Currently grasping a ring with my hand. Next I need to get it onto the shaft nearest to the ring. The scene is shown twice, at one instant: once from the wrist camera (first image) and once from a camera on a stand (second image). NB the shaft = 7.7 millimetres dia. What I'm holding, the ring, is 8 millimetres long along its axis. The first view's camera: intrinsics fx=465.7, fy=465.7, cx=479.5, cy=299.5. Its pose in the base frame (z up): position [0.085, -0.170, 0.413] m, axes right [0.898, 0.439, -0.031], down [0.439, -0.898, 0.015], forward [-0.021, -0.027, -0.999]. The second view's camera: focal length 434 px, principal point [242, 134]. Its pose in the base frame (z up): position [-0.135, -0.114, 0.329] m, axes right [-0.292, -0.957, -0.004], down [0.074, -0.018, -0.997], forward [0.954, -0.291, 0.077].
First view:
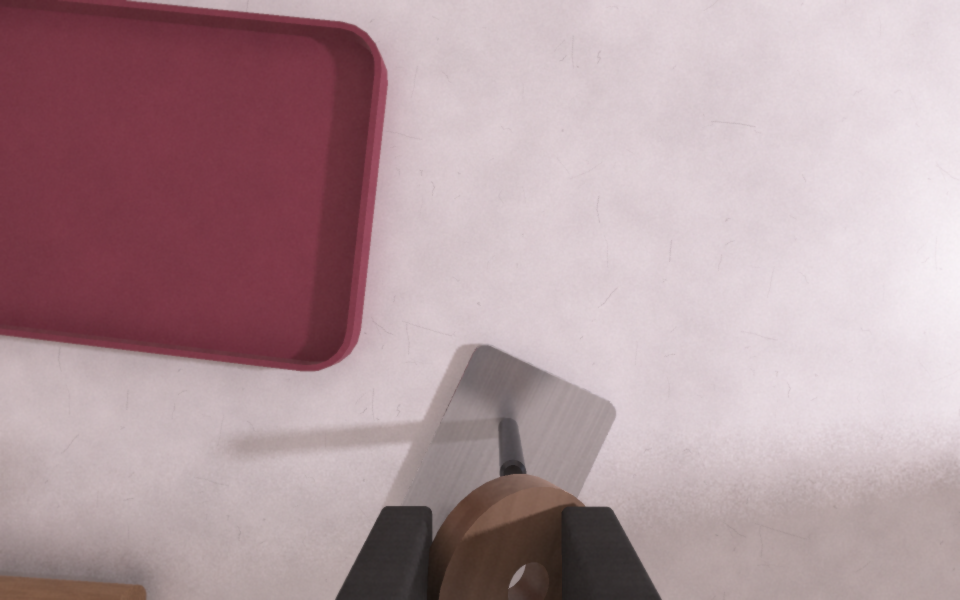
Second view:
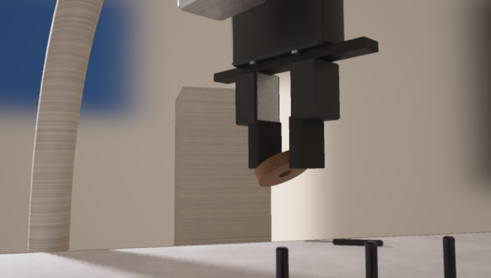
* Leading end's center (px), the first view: [506, 566]
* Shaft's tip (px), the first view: [513, 474]
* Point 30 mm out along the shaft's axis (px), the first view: [518, 527]
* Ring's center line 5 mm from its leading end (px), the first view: [521, 580]
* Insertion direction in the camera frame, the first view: [0.03, -0.02, 1.00]
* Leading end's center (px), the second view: [285, 173]
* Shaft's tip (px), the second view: [282, 247]
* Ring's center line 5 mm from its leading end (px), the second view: [282, 166]
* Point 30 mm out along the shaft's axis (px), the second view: [281, 196]
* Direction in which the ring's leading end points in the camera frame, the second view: [0.36, 0.84, -0.40]
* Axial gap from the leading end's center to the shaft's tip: 44 mm
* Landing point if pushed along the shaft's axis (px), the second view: [286, 247]
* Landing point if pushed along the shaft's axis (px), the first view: [502, 475]
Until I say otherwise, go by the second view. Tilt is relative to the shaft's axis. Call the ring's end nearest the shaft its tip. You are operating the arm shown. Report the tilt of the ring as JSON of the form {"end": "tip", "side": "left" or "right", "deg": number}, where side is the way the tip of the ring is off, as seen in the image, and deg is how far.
{"end": "tip", "side": "right", "deg": 22.6}
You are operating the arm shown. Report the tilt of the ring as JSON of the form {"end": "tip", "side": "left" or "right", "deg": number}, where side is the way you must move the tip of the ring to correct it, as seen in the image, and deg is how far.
{"end": "tip", "side": "left", "deg": 22.6}
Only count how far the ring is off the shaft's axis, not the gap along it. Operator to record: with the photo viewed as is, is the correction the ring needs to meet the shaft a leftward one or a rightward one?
Leftward
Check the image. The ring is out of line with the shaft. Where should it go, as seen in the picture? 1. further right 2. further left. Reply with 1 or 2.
2
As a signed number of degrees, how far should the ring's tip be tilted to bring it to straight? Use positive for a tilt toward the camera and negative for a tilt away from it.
-19.0°
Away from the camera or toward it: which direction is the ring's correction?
Away from the camera.
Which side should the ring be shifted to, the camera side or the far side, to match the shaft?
The far side, 2 mm.
